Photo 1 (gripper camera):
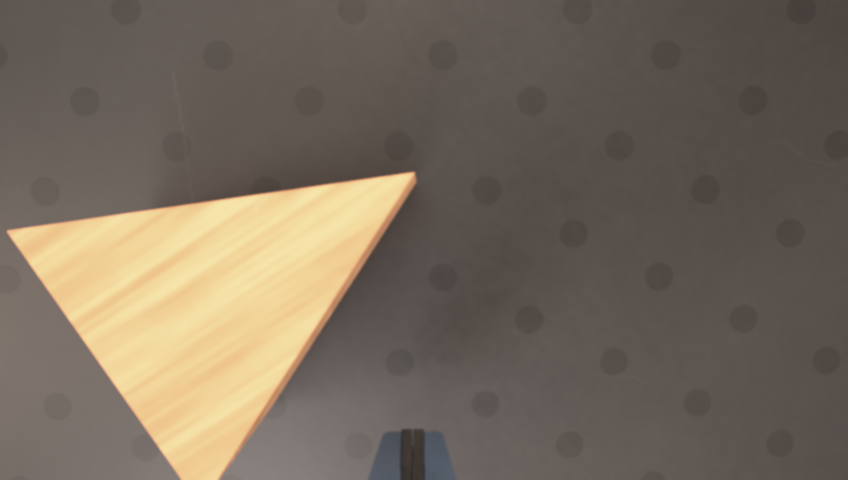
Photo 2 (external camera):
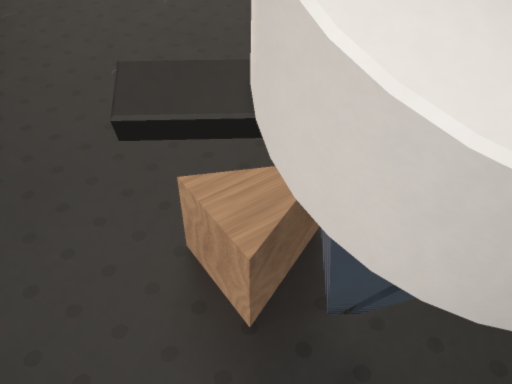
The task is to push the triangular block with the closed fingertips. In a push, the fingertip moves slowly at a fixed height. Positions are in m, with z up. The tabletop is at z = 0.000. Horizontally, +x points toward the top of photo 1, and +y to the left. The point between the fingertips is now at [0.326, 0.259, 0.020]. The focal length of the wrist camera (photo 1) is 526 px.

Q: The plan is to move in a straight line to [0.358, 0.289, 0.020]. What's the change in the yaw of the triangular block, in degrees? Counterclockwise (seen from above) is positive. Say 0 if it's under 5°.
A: 0

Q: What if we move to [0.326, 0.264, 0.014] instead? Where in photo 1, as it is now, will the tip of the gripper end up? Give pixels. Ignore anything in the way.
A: [393, 436]

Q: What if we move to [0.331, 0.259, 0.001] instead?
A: [414, 392]
